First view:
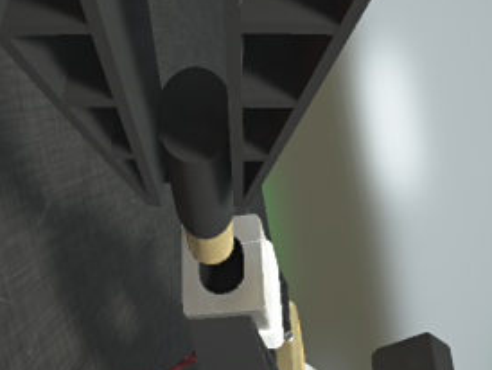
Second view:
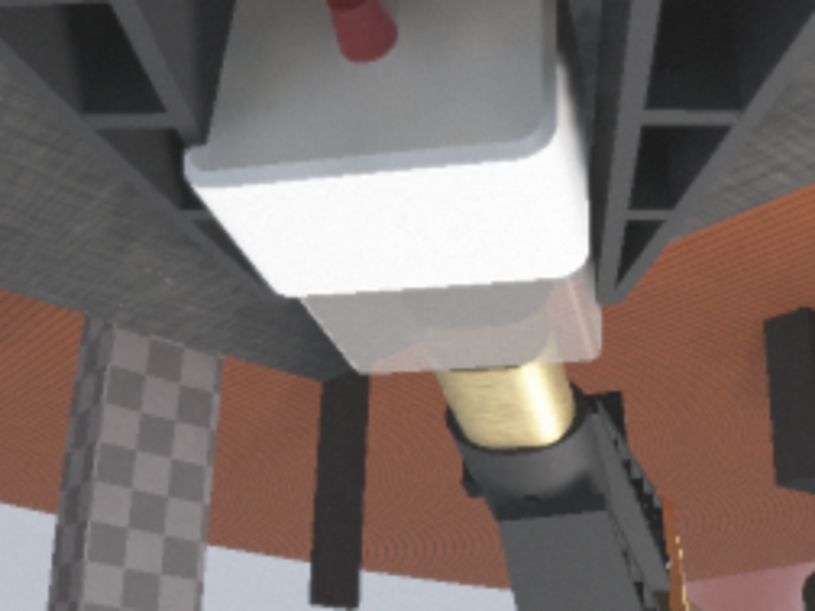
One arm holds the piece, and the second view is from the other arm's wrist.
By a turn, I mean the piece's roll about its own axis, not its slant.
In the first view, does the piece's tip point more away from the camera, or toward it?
away
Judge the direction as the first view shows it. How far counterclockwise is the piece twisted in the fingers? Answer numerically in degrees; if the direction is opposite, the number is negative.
4.5
